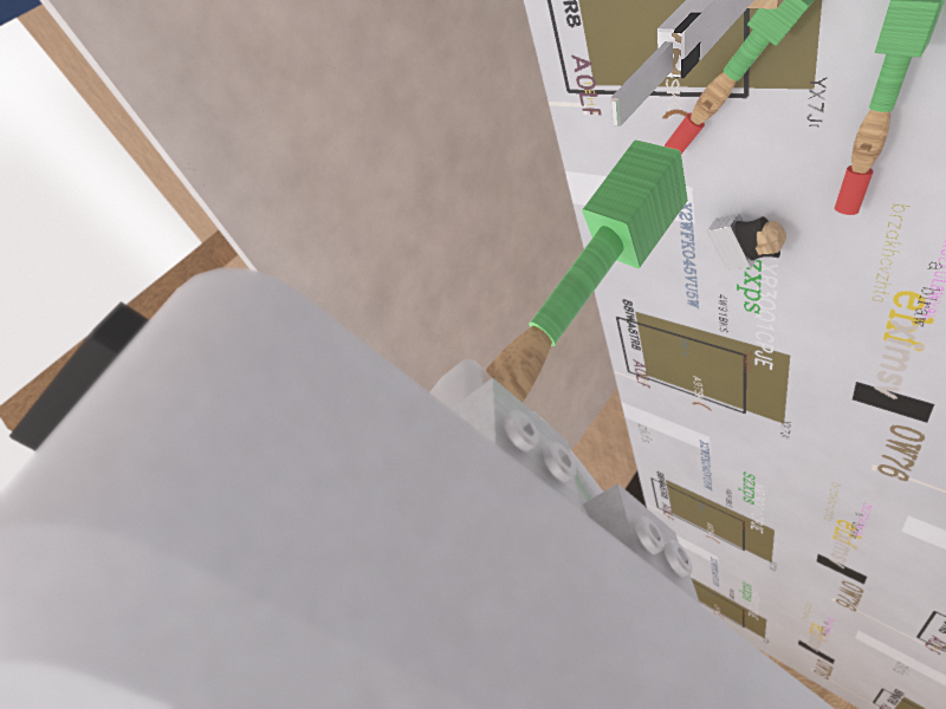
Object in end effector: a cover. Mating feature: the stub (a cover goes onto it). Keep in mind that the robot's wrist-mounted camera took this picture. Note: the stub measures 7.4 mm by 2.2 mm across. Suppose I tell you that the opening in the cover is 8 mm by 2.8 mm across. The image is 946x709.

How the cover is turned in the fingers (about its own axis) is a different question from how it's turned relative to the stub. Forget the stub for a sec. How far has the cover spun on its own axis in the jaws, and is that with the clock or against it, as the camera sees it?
30 degrees with the clock
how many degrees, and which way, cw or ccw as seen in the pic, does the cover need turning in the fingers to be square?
30° ccw
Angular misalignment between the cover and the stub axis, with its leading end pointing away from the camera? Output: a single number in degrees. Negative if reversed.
-13
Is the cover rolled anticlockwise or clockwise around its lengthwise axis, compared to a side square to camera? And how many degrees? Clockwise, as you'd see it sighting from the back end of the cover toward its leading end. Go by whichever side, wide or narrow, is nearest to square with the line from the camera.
31 degrees anticlockwise
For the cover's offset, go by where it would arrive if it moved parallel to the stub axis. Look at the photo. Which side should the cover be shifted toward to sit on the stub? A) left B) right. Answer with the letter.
A
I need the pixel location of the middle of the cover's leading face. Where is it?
(661, 170)
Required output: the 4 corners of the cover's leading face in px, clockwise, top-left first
(633, 138), (681, 149), (689, 201), (645, 188)
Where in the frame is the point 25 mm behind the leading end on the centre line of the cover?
(602, 252)
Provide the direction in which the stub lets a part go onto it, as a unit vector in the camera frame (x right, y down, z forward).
[0.61, -0.70, 0.38]
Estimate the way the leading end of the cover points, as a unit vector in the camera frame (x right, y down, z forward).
[0.59, -0.79, 0.15]
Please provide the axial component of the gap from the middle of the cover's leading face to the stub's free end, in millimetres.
7
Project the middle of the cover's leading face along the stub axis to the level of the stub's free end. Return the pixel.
(676, 153)
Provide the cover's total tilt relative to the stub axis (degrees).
14
